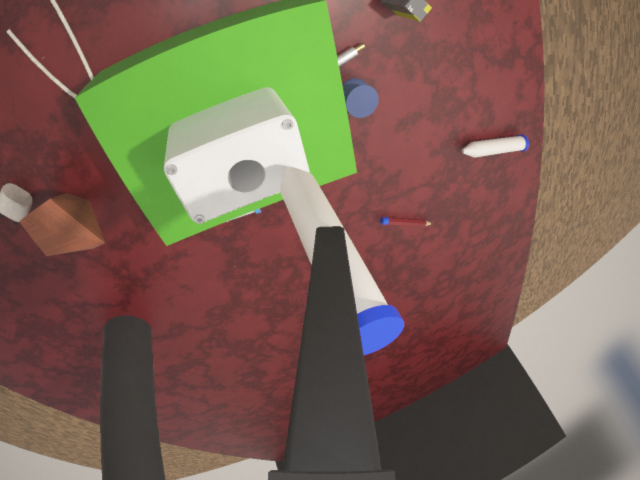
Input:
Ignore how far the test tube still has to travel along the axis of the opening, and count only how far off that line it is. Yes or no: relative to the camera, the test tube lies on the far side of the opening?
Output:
Yes
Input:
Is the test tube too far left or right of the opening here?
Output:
right
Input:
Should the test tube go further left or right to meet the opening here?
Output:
left
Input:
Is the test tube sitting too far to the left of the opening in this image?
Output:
No
